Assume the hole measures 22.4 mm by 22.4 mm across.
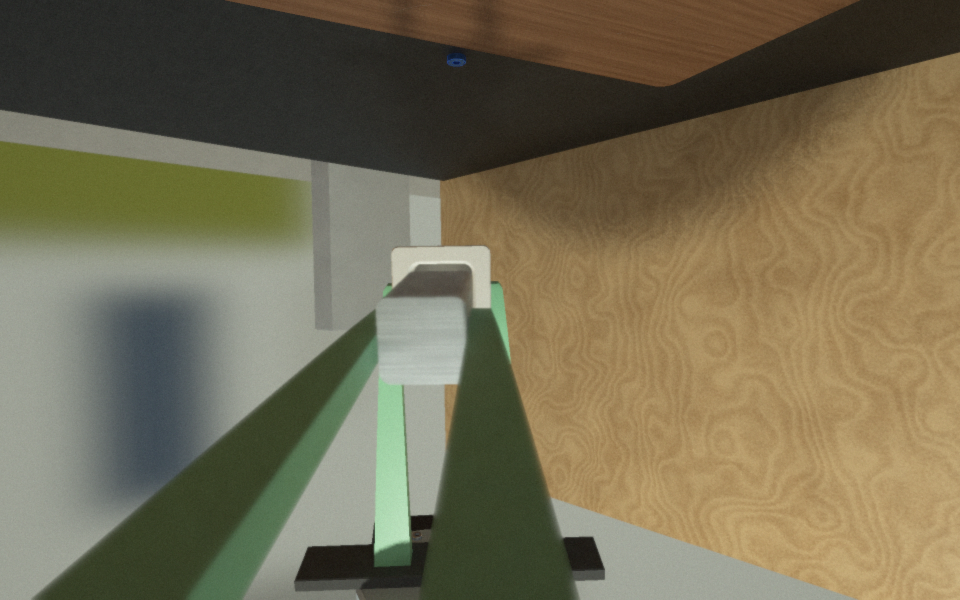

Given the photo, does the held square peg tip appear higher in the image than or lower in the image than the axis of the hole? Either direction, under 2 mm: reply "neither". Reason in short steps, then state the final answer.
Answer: Tip at (439, 304), hole at (441, 295)
Gap along the axis ≈ 27.7 mm
Pushed straight in, it lands at (442, 296)
Its miss has a component of 1.4 px down in the image
Scale that way ≈ 2.8 px/mm
Offset = 1.4 / 2.8 = 0.5 mm
Answer: neither
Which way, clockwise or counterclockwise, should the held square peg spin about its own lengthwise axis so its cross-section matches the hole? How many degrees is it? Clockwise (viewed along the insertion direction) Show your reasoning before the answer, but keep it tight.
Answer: Across its tip, its midline runs from (406, 304) to (472, 303)
Matched to the hole, that would run from (406, 304) to (472, 303)
So it's rolled about 0°
Answer: 0°
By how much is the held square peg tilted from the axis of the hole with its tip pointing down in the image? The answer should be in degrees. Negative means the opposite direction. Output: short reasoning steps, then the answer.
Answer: Tip at (439, 304)
30 mm back along its center line: (428, 327)
If it were straight, that would be at (434, 316)
The difference has a component of 11.7 px down in the image
At about 3.94 px/mm, that's 11.7 / 3.94 = 3.0 mm
Its back end leans asin(3.0 / 30) = 6° that way, so its tip points up in the image
Answer: -6
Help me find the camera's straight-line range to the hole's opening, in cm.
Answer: 19.5 cm
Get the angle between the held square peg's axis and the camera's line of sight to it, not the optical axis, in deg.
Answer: 13
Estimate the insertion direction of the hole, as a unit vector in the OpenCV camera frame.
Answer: [-0.03, -0.09, 1.00]
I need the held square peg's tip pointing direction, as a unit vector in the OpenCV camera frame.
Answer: [0.02, -0.19, 0.98]
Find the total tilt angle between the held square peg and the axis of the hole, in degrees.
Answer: 6
